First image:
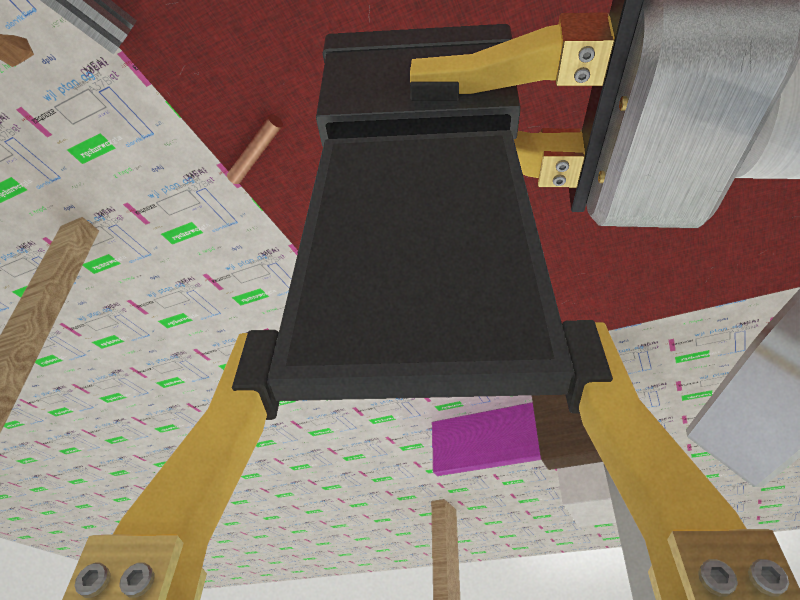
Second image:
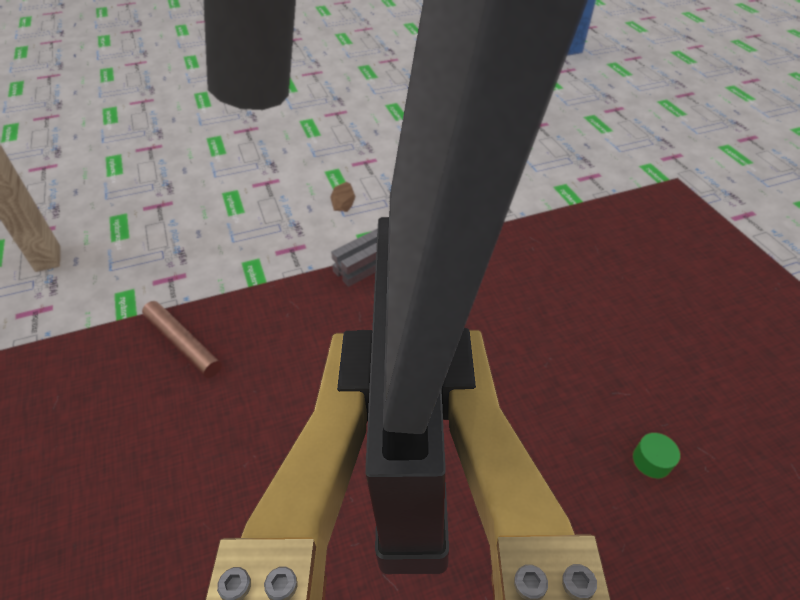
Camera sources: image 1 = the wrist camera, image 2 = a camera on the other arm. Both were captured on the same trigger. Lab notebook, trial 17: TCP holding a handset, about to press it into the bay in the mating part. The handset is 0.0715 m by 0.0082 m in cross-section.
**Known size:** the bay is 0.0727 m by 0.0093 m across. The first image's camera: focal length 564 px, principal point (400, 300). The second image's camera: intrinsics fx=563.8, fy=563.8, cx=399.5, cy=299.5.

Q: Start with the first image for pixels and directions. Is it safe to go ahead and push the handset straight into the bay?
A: Not yet. Swing the handset's back end 11° away from the camera, pivoting on its tip. Then slide it straight in.
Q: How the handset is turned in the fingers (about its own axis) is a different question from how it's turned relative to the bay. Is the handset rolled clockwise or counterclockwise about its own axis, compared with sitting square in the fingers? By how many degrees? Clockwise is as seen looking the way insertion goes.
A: 0°
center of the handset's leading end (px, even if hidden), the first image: (417, 143)
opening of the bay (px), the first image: (417, 128)
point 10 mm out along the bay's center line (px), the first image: (417, 144)
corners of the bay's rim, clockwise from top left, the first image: (324, 122), (511, 113), (509, 133), (328, 141)
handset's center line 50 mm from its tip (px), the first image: (418, 218)
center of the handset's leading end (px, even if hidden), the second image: (403, 294)
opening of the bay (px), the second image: (405, 320)
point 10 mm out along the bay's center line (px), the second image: (403, 291)
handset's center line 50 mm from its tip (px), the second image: (450, 92)
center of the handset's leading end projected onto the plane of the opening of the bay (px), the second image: (405, 319)
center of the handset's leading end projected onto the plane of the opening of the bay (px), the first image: (417, 128)
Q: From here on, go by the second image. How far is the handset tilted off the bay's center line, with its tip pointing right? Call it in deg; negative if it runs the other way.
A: -11
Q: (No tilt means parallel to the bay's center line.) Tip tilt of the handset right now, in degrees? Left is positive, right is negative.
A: +11°
